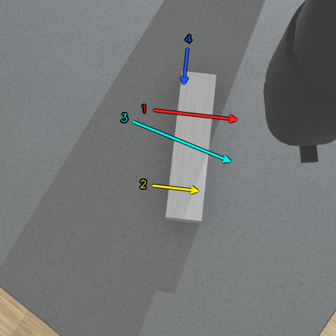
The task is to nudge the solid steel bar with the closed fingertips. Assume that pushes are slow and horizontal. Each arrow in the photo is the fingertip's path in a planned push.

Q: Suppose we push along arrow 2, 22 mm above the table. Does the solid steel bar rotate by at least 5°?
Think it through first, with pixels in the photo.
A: The push goes from (153, 185) to (197, 190).
In the photo, it goes mostly right.
The center of mass is at (190, 147).
The push's line passes below the center of mass.
Pushing right, below the center of mass, turns it counterclockwise.
Answer: Yes
